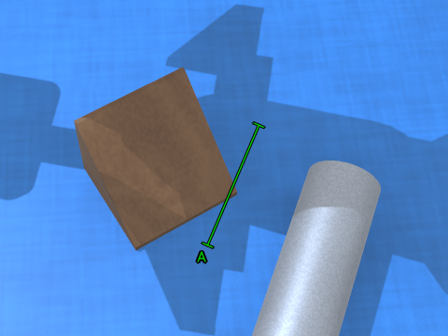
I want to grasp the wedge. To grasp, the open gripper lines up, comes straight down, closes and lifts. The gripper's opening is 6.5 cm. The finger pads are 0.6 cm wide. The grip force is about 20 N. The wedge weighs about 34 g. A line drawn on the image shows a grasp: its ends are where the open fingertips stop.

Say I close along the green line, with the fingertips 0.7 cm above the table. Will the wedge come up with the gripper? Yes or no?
No
